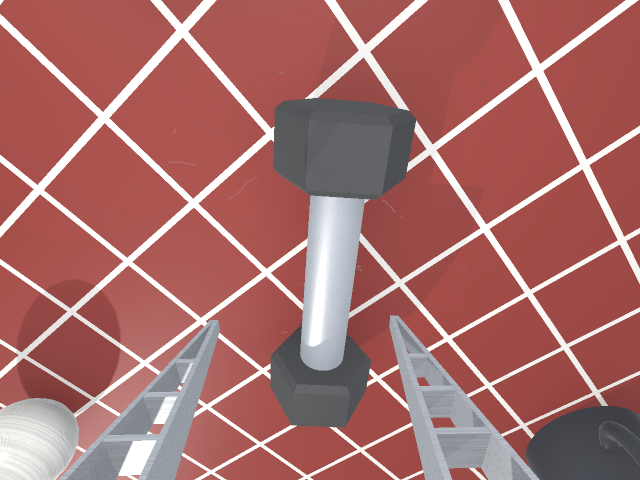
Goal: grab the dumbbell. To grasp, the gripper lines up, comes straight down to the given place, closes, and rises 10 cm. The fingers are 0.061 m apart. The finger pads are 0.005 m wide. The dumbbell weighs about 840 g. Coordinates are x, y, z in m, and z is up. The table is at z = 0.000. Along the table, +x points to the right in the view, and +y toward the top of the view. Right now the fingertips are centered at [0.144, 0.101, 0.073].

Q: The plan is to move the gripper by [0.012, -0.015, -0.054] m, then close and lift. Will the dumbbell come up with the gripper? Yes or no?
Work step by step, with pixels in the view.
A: Open fingertips: [273, 278] and [392, 275]
Their height above the table: 0.019 m
Way in: clear.
The fingers overlap it by 0.018 m from their tips.
Width at the pads: 0.024 m
Once gripped, the pads press on it about 5° from head-on.
Weight: about 840 g
Center of mass: [329, 278], 0.003 m horizontally from the middle of where it's gripped
The pads can hold that.
Answer: Yes
